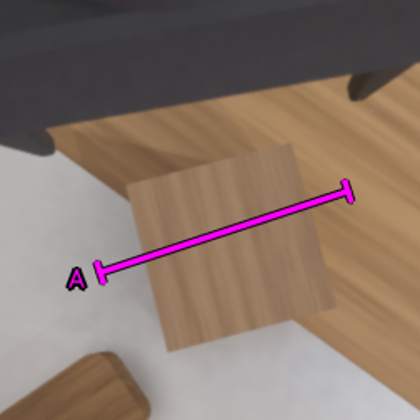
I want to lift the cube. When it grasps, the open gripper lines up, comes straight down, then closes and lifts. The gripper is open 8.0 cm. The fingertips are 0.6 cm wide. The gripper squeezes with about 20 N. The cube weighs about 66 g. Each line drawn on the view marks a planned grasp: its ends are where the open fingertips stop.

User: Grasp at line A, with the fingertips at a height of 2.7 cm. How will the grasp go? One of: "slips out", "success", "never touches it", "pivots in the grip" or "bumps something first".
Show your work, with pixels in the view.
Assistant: Open fingertips: (100, 272) and (347, 191)
Way in: clear.
The fingers overlap it by 2.1 cm from their tips.
Width at the pads: 4.7 cm
Once gripped, the pads press on it head-on.
Weight: about 66 g
Center of mass: (230, 254), 0.7 cm horizontally from the middle of where it's gripped
The pads can hold that.
Answer: success
